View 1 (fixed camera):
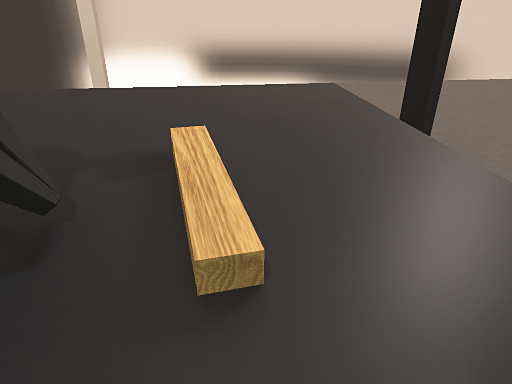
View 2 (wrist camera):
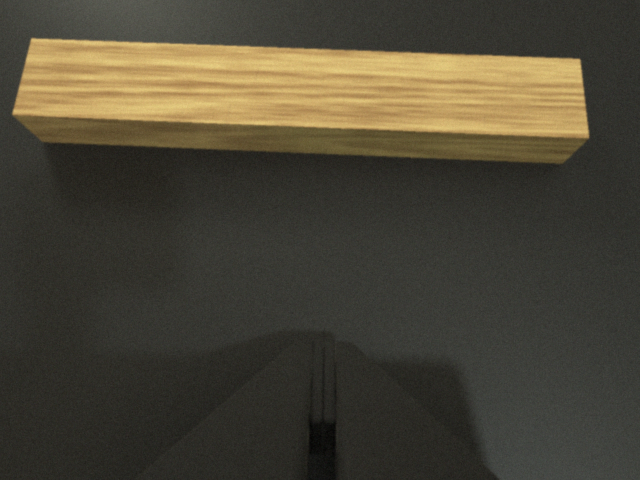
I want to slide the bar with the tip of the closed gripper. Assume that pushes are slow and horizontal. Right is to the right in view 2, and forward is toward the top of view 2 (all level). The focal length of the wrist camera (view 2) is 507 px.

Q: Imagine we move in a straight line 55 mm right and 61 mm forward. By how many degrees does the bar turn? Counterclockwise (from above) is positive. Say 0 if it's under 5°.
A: 11

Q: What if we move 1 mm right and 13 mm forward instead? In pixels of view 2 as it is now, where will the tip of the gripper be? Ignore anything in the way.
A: (327, 293)
